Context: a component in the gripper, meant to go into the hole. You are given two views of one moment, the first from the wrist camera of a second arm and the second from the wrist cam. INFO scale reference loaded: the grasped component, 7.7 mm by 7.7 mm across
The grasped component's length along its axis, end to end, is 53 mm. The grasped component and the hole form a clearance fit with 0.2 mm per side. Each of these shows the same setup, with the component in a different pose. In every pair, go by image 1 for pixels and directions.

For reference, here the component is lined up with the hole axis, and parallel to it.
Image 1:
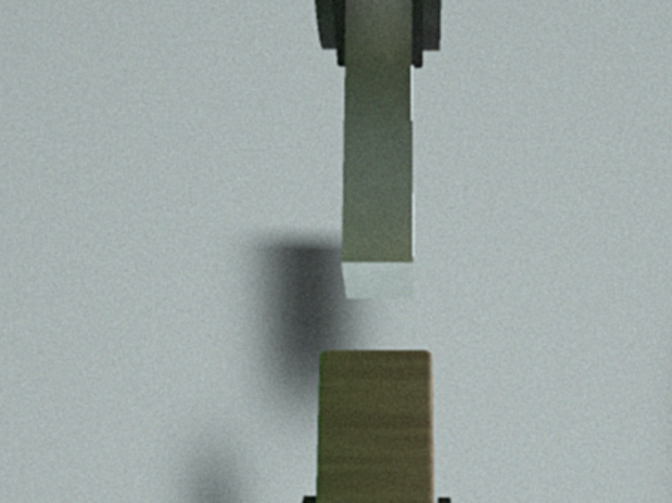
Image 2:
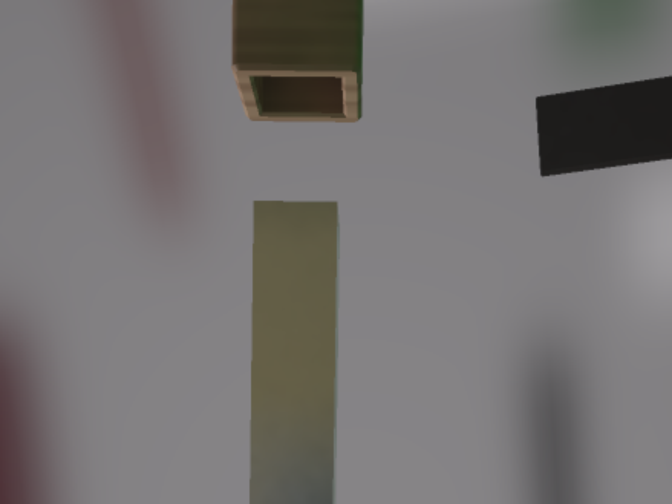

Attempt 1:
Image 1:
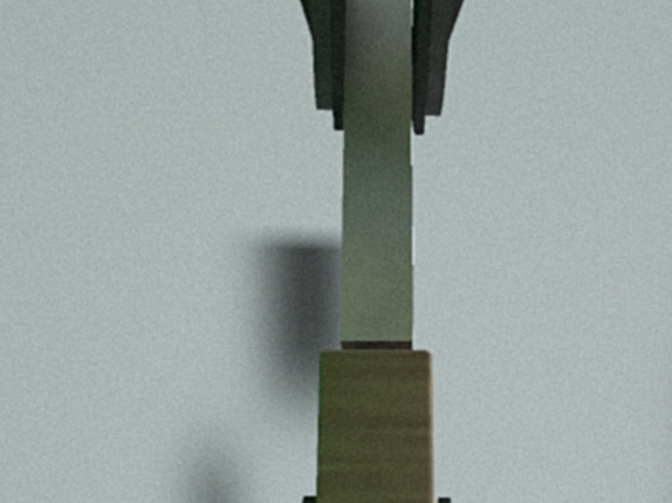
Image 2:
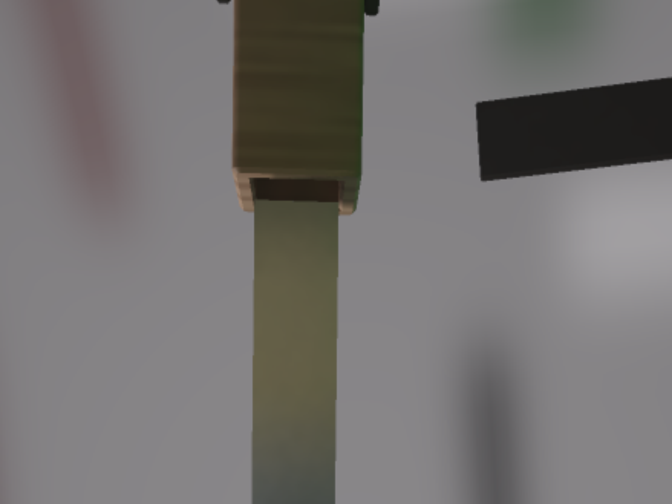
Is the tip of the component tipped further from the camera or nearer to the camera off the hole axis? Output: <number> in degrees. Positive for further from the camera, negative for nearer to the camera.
0

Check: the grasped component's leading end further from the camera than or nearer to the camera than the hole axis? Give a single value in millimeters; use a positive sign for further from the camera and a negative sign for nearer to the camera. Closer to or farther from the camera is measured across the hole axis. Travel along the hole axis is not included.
0.0

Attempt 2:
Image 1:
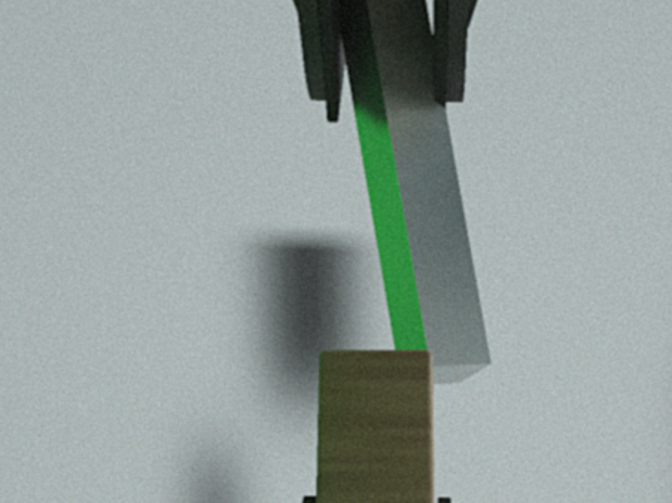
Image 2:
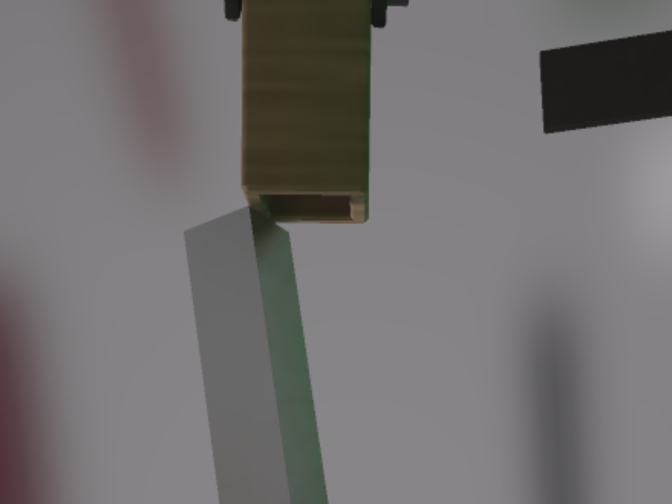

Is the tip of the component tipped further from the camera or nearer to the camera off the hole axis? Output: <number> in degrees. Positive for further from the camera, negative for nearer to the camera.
+11

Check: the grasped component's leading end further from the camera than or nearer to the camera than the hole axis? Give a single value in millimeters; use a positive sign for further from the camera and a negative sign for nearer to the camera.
+3.7

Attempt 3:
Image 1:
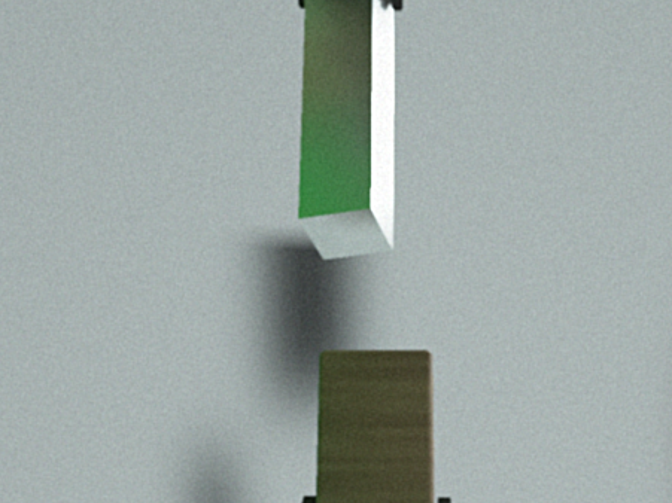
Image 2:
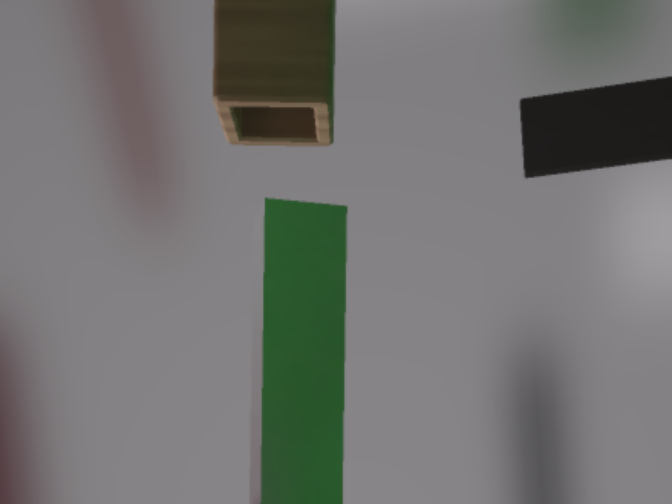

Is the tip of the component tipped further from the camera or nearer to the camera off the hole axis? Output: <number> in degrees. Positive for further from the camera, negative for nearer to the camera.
0

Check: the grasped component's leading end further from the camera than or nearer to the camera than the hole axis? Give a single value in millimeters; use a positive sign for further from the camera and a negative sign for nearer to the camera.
-7.8

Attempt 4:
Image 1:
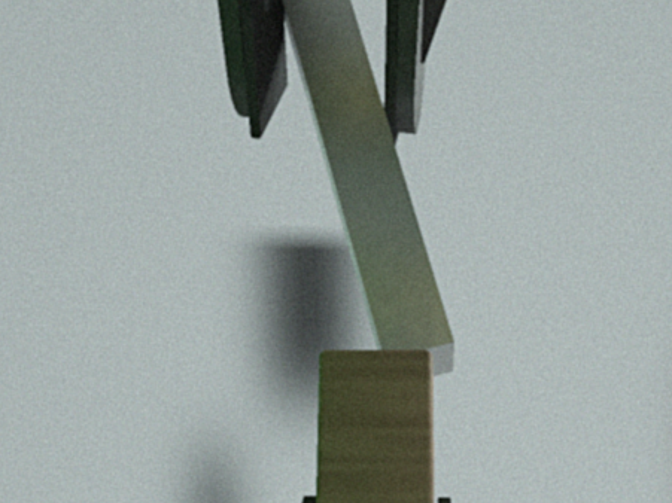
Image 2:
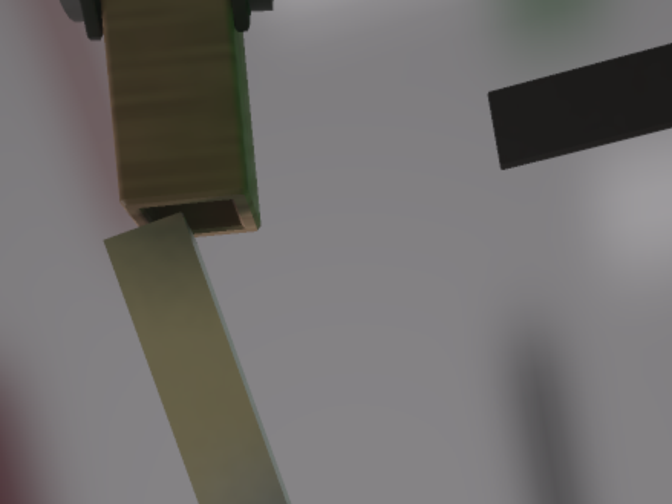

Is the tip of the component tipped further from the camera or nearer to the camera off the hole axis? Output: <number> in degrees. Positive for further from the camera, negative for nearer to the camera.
+1

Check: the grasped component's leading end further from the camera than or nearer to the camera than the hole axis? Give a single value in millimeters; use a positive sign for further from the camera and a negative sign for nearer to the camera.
+0.9

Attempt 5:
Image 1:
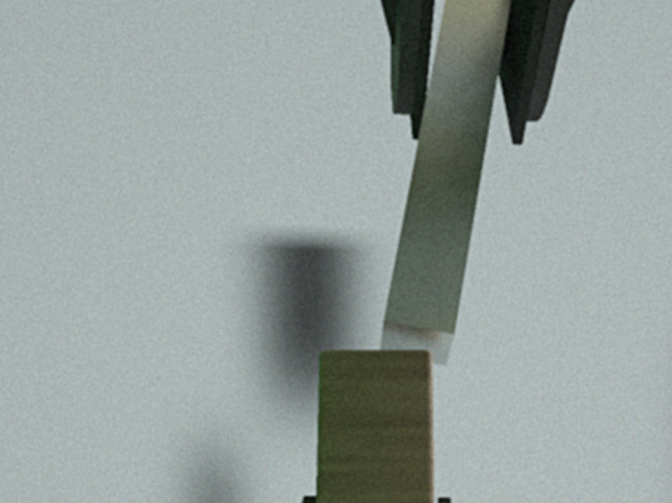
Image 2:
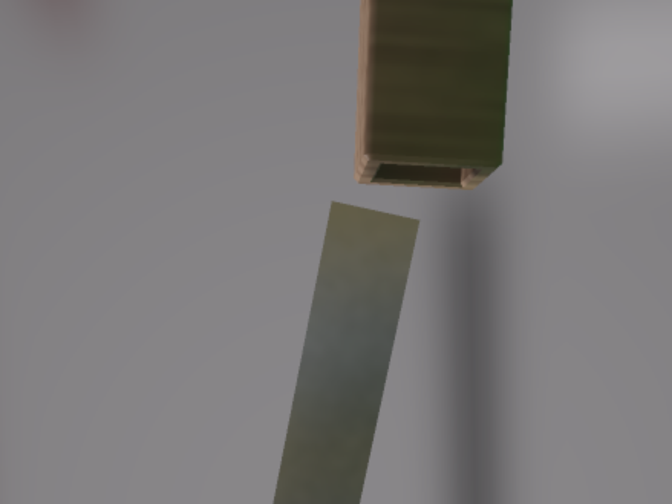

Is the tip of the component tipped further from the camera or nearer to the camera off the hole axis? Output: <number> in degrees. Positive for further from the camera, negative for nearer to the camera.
-1

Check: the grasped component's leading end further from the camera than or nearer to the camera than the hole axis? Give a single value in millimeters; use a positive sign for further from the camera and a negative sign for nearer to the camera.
+0.4
